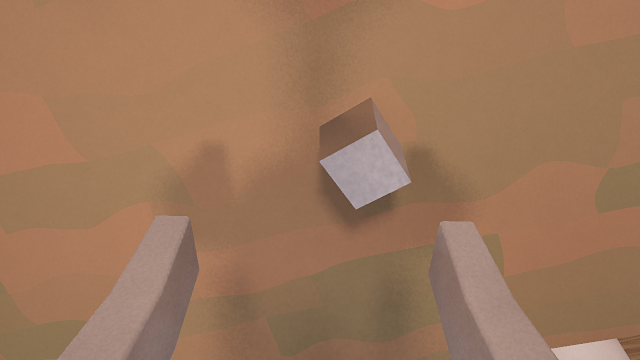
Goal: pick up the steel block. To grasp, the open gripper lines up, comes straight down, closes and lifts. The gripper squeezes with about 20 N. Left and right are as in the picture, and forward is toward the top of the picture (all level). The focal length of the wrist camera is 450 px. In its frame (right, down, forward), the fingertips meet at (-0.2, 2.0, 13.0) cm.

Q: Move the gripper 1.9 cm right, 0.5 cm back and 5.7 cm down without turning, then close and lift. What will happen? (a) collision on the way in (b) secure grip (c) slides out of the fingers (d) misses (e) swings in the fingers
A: b
